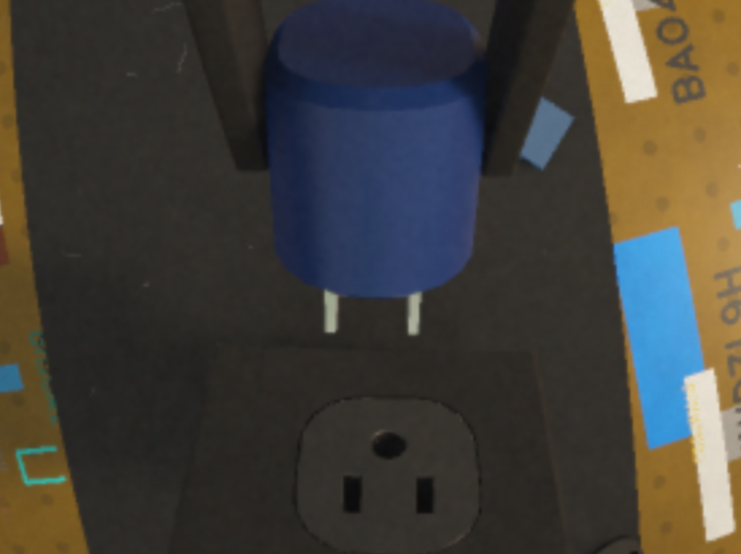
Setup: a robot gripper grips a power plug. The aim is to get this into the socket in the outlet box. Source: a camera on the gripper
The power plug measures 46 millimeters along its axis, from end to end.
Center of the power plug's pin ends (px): (372, 301)
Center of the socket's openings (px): (388, 469)
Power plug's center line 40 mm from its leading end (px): (376, 77)
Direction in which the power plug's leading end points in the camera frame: [-0.01, 0.89, 0.46]
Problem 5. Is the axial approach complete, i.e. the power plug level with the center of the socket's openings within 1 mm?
No
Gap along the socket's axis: 29.9 mm
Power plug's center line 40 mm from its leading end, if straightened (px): (377, 83)
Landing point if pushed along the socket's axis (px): (369, 412)
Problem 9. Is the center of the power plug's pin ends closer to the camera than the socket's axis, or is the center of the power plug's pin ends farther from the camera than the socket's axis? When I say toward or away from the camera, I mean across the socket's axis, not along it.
Farther
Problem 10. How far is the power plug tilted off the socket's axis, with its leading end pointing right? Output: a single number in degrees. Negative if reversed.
0.3
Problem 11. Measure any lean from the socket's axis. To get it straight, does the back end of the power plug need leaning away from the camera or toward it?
Toward the camera
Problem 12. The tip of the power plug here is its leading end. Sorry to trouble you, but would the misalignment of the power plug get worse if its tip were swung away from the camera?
No
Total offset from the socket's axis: 13.7 mm
